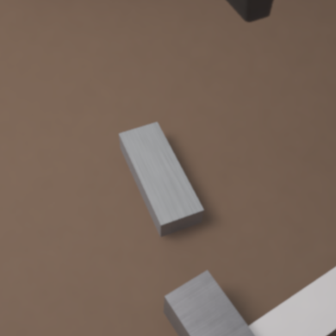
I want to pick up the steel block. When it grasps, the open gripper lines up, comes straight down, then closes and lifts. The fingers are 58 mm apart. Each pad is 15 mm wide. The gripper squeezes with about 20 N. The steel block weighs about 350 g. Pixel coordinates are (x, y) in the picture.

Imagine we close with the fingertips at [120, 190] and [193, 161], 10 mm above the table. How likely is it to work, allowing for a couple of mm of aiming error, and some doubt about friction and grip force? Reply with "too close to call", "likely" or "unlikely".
likely
